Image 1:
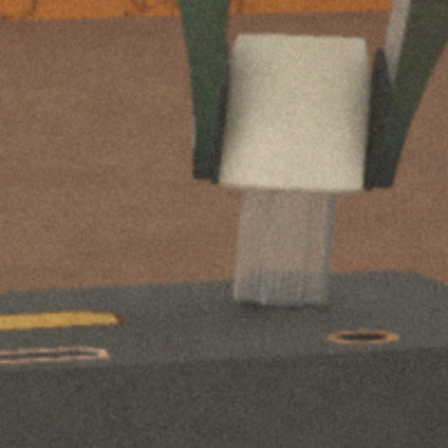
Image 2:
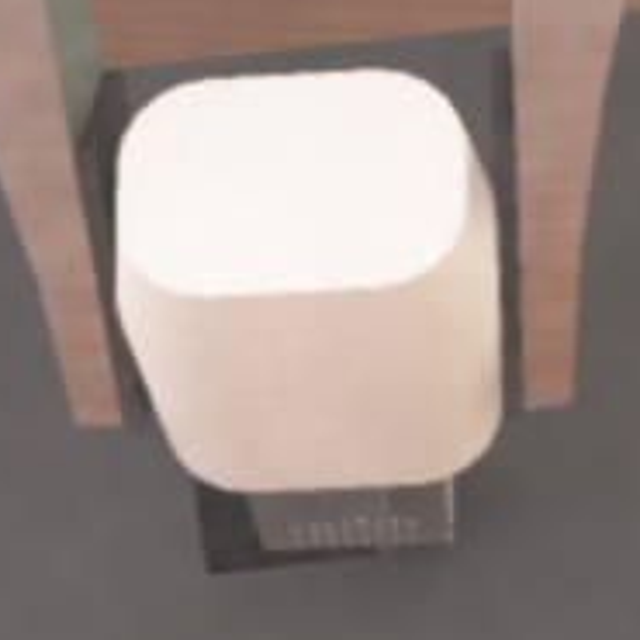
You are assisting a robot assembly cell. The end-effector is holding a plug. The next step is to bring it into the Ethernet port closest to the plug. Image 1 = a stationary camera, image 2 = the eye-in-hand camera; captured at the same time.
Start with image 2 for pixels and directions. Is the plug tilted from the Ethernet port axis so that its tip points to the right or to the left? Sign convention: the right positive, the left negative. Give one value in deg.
5
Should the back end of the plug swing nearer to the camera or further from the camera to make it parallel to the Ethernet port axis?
further
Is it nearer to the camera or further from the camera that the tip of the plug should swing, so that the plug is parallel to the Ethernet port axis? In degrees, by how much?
2° nearer
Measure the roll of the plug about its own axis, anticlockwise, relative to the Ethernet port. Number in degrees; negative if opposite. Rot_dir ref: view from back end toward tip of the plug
-8
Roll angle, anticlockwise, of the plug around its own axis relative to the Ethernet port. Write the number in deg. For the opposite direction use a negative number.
-8
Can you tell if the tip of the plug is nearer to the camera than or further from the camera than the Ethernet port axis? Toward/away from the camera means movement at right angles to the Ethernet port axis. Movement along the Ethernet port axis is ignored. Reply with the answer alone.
further
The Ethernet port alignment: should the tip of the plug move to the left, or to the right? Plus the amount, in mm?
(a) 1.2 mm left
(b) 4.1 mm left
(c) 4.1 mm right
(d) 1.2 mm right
b
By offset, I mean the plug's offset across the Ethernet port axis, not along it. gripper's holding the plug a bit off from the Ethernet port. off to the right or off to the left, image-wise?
to the right
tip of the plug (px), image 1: (279, 302)
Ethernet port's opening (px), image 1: (309, 305)
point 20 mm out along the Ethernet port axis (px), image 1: (308, 154)
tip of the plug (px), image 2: (358, 498)
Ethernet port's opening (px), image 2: (293, 514)
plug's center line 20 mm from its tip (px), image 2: (324, 338)
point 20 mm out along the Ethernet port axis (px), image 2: (282, 346)
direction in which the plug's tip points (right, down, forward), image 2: [0.07, 0.26, 0.96]
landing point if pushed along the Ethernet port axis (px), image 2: (358, 503)
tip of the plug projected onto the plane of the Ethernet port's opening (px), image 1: (279, 307)
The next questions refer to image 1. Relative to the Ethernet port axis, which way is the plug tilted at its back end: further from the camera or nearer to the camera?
further
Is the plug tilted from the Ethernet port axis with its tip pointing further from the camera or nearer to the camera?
nearer
